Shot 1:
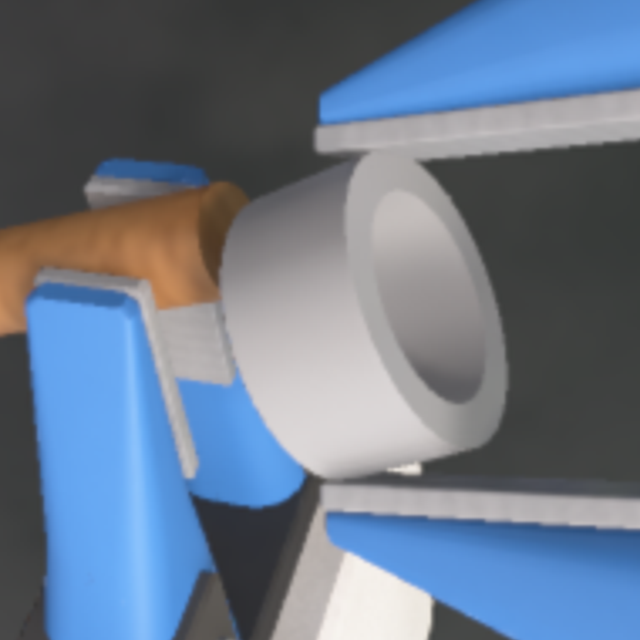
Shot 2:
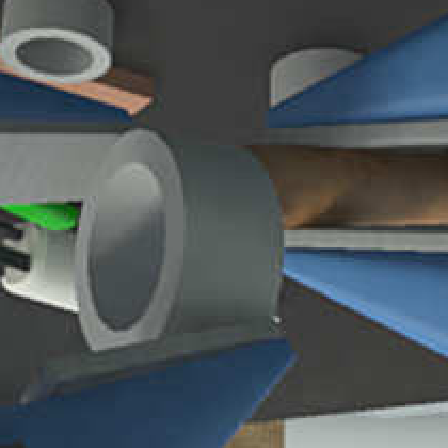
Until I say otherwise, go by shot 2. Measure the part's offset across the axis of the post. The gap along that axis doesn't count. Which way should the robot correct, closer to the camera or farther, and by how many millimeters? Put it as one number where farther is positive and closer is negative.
+5 mm
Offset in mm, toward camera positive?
5 mm
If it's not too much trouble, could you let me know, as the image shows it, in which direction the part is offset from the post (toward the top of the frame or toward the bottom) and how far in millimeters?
Toward the bottom of the frame, 8 mm
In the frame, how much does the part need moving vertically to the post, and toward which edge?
8 mm, toward the top edge
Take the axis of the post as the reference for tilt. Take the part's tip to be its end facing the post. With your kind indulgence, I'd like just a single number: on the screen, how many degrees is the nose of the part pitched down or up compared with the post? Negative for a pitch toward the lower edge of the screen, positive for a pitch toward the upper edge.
-8°
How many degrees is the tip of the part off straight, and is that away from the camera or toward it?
7°, toward the camera
